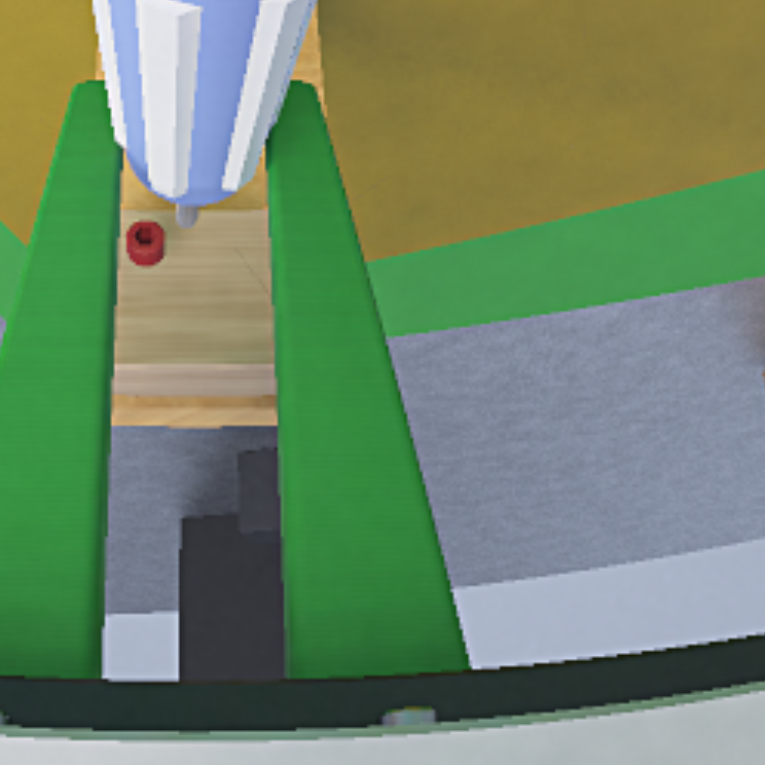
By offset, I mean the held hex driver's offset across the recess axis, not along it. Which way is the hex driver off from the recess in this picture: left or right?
right

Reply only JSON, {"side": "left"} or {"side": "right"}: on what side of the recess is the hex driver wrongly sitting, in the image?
{"side": "right"}

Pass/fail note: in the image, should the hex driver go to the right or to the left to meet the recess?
To the left

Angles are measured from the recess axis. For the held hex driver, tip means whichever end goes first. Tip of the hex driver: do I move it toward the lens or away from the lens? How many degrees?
Toward the lens, 20.6°

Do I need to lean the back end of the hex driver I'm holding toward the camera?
No.

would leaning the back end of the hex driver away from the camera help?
yes

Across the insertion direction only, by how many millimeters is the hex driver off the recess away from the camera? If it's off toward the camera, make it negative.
-14 mm

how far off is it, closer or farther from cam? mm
closer, 14 mm

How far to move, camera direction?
14 mm away from the camera.
